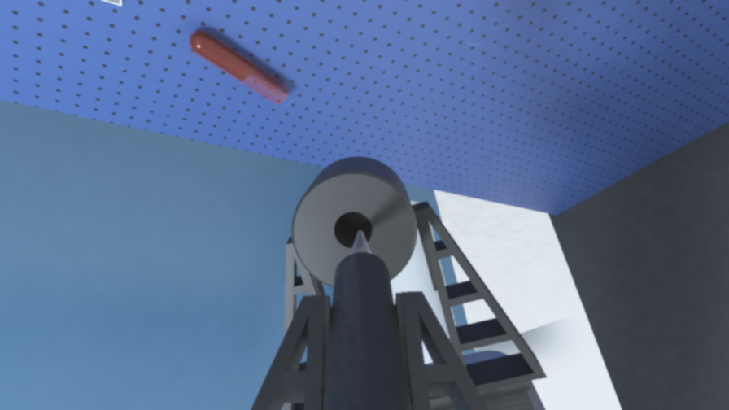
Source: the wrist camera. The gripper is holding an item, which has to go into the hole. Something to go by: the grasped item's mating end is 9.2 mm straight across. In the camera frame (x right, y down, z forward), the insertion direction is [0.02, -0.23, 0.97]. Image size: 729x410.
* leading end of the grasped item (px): (360,233)
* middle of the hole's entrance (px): (353,230)
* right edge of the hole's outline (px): (372,232)
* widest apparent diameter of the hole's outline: 39 px
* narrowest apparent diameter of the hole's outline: 37 px
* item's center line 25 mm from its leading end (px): (361,267)
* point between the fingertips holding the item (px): (363,301)
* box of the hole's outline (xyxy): [333, 211, 372, 248]
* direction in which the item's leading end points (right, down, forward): [-0.02, -0.31, 0.95]
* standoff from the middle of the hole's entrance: 1 mm
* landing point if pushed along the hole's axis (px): (360,232)
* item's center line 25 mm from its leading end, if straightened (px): (357,259)

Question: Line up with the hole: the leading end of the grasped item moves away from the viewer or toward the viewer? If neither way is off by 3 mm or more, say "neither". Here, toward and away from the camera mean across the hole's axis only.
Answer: neither

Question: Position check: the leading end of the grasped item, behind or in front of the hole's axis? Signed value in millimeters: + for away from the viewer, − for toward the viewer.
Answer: 0

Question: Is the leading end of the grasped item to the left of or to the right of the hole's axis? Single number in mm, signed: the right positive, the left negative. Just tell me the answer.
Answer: 2

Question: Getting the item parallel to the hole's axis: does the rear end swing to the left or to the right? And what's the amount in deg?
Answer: 3° left

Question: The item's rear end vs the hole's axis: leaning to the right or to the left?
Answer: right

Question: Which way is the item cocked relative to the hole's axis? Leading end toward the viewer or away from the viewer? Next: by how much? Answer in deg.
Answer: 5° toward

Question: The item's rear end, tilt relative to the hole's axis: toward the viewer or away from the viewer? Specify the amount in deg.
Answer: 5° away
